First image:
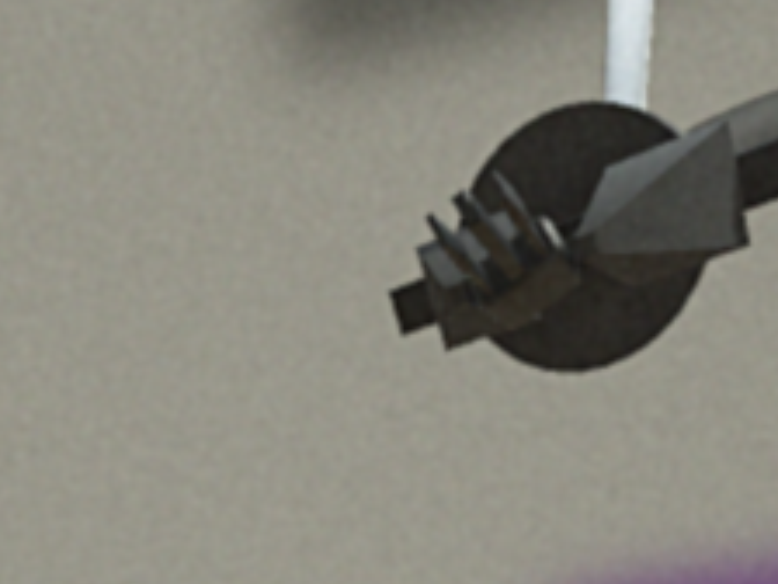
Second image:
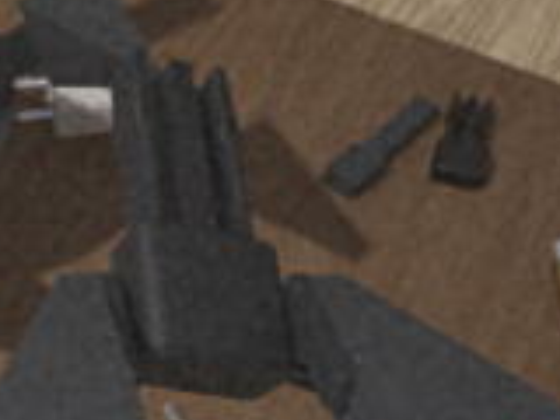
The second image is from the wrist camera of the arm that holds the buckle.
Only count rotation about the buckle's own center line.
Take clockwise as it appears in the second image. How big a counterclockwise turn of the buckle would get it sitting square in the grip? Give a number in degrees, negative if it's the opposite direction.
18

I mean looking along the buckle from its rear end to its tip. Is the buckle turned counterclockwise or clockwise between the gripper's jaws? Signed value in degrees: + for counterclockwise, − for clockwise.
-18

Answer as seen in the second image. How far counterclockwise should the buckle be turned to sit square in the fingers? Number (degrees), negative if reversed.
18

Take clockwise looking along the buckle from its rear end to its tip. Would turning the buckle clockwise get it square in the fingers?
No
